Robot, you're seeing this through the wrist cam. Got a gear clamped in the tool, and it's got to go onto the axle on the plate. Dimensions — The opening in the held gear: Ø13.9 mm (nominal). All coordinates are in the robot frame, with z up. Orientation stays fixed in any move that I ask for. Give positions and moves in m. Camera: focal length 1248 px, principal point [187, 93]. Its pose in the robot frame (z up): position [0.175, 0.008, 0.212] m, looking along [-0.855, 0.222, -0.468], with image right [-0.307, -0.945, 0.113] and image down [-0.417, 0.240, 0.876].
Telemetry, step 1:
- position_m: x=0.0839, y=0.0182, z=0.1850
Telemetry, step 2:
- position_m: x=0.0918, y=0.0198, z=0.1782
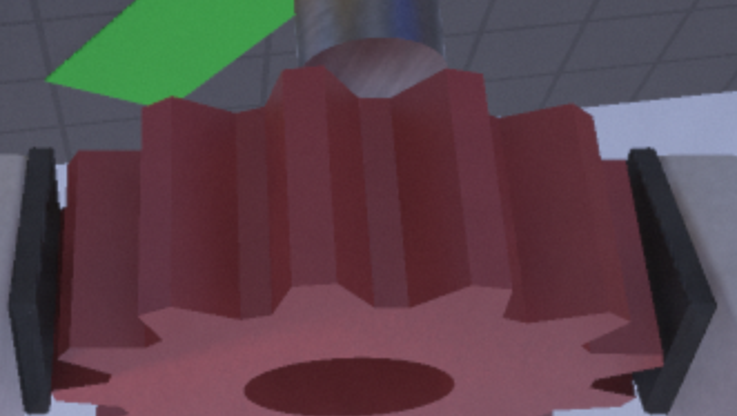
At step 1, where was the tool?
x=0.0839, y=0.0182, z=0.1850
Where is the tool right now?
x=0.0918, y=0.0198, z=0.1782
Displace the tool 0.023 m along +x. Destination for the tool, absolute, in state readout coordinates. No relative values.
x=0.1148, y=0.0198, z=0.1782
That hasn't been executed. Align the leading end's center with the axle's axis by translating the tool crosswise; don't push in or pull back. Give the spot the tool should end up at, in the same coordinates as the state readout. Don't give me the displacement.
x=0.0938, y=0.0162, z=0.1784
